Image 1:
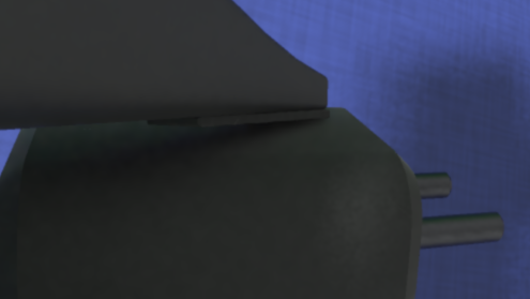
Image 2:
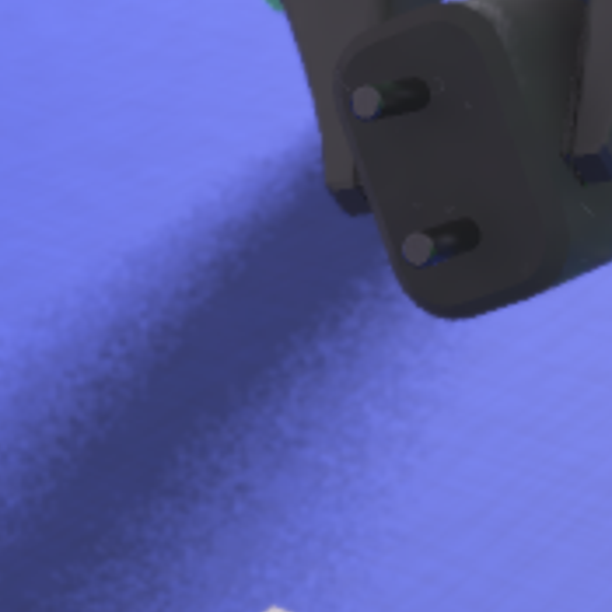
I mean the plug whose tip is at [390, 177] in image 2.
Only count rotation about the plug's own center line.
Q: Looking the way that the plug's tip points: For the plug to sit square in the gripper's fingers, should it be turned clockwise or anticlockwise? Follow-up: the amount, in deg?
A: 11° anticlockwise
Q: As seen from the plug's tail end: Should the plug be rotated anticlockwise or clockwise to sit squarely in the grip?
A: Anticlockwise
